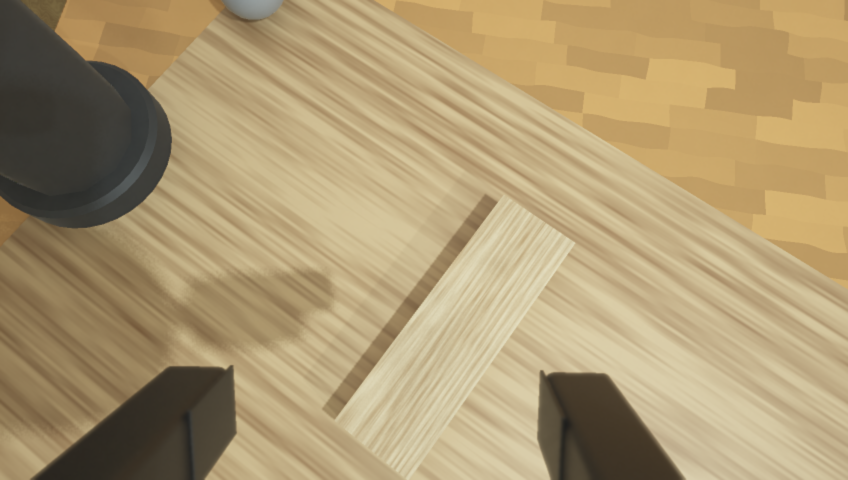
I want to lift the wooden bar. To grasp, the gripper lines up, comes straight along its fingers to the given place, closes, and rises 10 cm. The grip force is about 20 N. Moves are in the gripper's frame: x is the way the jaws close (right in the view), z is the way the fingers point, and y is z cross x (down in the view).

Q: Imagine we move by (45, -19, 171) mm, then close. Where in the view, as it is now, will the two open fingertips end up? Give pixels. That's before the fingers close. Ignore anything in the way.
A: (445, 212) and (572, 214)

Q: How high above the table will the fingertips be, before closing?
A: 19 mm

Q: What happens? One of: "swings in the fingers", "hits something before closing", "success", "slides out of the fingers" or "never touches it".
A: slides out of the fingers
